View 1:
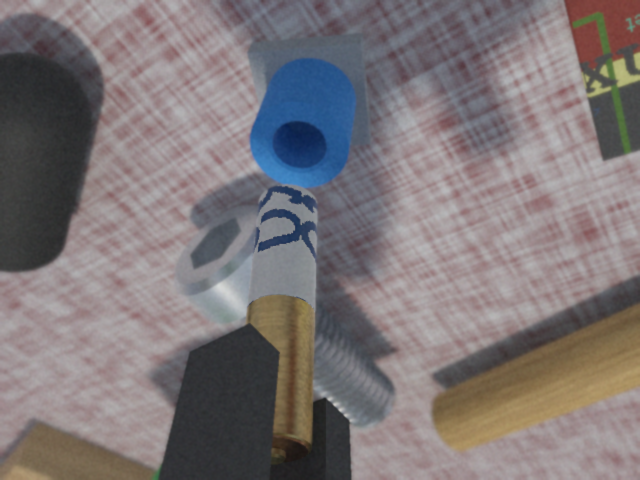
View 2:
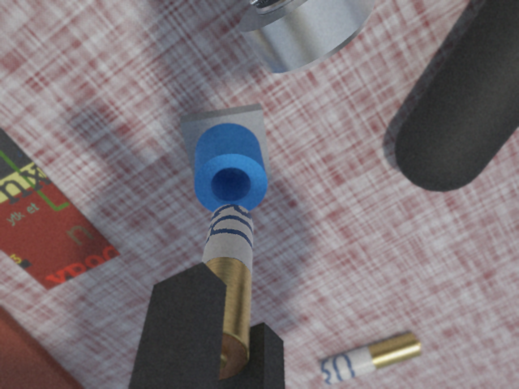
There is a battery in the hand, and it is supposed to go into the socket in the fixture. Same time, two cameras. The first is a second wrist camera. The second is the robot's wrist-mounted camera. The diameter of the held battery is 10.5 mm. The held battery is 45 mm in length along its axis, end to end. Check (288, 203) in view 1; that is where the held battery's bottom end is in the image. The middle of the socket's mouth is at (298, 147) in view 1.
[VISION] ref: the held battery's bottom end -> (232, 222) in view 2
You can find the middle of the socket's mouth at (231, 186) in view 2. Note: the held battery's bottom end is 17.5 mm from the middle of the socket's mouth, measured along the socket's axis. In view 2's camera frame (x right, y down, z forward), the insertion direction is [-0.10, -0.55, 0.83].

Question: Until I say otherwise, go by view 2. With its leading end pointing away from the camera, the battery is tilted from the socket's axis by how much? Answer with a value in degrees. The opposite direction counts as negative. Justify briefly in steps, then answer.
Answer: If it were straight, the battery would be seen about 37° from end-on
It's seen about 29° from end-on
Its back end leans 37 - 29 = 8° nearer to the camera, so its leading end points further from the camera
Answer: 8

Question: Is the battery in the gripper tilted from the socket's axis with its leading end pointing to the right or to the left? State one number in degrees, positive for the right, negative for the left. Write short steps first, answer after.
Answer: Leading end at (232, 222)
20 mm back along its center line: (226, 269)
If it were straight, that would be at (236, 280)
The difference has a component of 9.4 px to the left
At about 4.88 px/mm, that's 9.4 / 4.88 = 1.9 mm
Its back end leans asin(1.9 / 20) = 5° that way, so its leading end points to the right
Answer: 5

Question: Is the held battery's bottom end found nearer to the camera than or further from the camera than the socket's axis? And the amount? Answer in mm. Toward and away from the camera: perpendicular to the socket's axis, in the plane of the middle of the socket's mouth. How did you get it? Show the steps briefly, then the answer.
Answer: View 2: leading end at (232, 222), socket at (231, 186)
View 1: leading end at (288, 203), socket at (298, 147)
Let g be the gap along the axis, d the offset away from view 2's camera, and s the offset to the right in view 2
s ≈ -0.6 mm
In view 2 it looks 8.9 mm out along the axis: 0.54 g + 0.84 d = 8.9
In view 1 it looks 10.1 mm out along the axis: 0.56 g - 0.8 d + 0.23 s = 10.1
Solving: g = 17.4 mm, d = -0.6 mm
Answer: 0.6 mm nearer
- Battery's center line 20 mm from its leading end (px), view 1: (282, 296)
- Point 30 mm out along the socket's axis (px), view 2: (237, 258)
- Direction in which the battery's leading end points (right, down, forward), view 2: [0.01, -0.43, 0.90]
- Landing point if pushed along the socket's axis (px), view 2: (228, 184)
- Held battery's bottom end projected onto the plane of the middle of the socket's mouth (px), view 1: (301, 149)

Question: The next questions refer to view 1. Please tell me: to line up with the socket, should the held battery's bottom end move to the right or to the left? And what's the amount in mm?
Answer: 0.7 mm left

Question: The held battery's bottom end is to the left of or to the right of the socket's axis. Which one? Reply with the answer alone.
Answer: Right
